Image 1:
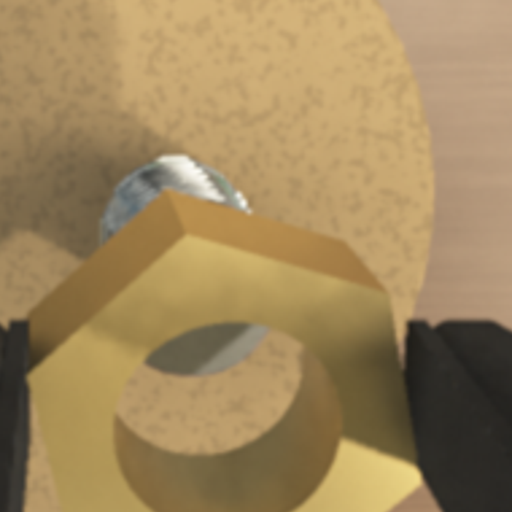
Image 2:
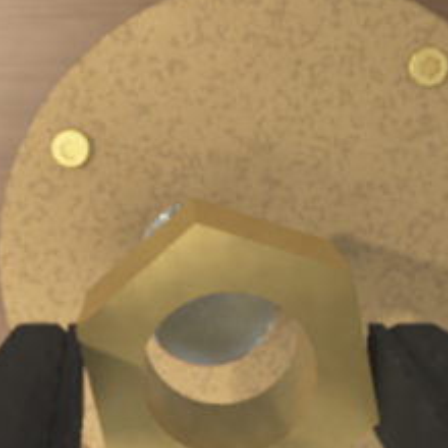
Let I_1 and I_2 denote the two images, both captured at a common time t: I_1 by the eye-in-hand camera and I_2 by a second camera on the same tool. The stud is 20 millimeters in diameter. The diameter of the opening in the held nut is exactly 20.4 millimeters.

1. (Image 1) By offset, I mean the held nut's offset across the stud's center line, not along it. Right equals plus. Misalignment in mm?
-0.7 mm
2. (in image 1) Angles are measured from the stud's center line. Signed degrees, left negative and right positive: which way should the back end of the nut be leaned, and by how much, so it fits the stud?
-2°
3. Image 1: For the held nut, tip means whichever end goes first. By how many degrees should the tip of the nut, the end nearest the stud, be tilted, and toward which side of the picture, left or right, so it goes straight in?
2° to the right
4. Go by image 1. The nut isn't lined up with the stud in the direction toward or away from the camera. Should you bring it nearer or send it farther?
Nearer
